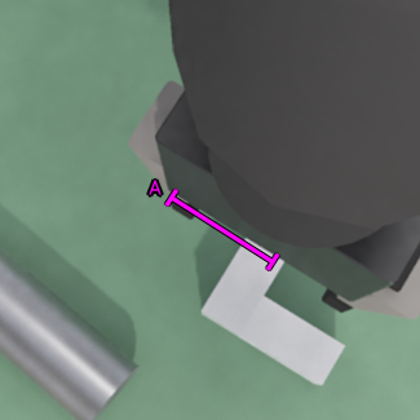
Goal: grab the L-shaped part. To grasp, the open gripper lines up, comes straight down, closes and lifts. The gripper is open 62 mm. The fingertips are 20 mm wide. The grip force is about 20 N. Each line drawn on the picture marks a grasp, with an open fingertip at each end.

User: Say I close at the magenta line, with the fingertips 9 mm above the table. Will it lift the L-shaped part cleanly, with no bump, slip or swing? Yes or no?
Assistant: No
